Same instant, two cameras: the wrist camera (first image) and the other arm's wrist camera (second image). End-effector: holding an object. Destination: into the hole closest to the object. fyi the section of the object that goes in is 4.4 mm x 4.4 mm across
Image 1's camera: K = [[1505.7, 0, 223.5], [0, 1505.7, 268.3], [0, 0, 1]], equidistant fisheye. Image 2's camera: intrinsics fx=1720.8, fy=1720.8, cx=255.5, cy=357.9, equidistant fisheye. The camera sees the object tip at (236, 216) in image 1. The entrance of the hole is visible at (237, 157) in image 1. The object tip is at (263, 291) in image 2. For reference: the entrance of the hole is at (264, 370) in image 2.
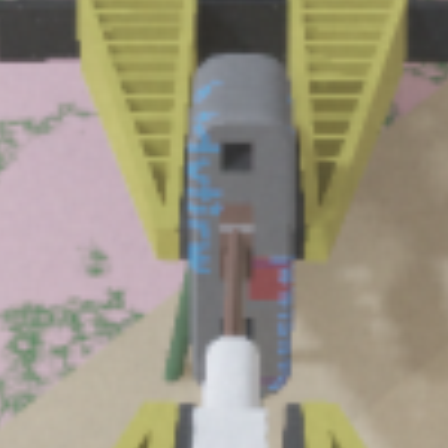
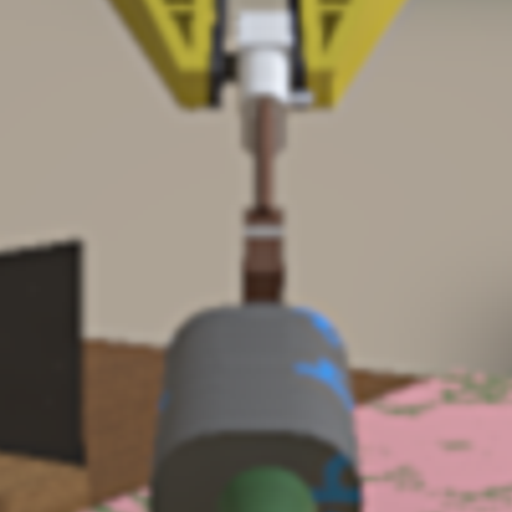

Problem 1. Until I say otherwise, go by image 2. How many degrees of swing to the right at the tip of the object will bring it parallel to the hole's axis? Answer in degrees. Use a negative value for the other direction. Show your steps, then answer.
Tip at (263, 291)
50 mm back along its center line: (263, 118)
If it were straight, that would be at (261, 151)
The difference has a component of 2.4 px to the right
At about 7.81 px/mm, that's 2.4 / 7.81 = 0.3 mm
Its rear end leans asin(0.3 / 50) = 0° that way
Answer: 0
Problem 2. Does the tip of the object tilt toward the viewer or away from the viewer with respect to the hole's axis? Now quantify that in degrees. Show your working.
Tip at (263, 291)
50 mm back along its center line: (263, 118)
If it were straight, that would be at (261, 151)
The difference has a component of 33.7 px toward the viewer
At about 7.49 px/mm, that's 33.7 / 7.49 = 4.5 mm
Its rear end leans asin(4.5 / 50) = 5° that way, so its tip points away from the viewer
Answer: away, 5°
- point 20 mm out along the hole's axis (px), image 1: (236, 217)
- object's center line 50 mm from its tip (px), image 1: (232, 384)
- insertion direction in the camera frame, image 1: [0.01, -0.49, 0.87]
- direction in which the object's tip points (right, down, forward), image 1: [0.02, -0.41, 0.91]
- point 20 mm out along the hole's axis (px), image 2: (263, 290)
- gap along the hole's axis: 19.9 mm
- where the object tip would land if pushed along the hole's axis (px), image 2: (264, 370)
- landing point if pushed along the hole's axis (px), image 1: (237, 157)
